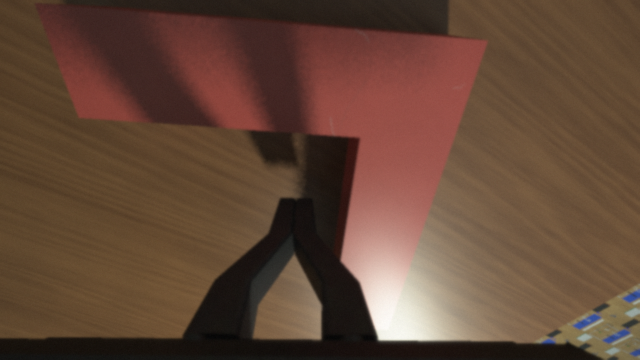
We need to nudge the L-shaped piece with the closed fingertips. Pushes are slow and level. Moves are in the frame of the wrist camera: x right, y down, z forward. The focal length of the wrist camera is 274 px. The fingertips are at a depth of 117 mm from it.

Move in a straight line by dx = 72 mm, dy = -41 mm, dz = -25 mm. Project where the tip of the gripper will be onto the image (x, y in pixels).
[506, 97]

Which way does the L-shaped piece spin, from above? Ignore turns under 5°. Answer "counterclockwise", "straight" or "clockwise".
counterclockwise
